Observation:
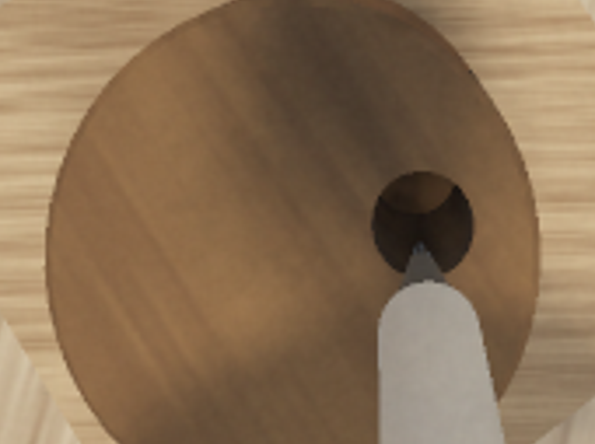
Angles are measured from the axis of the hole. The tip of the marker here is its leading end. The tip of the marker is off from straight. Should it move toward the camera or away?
away
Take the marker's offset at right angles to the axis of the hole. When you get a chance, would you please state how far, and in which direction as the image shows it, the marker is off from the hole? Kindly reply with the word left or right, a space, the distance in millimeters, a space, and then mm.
left 1 mm
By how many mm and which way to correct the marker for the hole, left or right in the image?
1 mm right
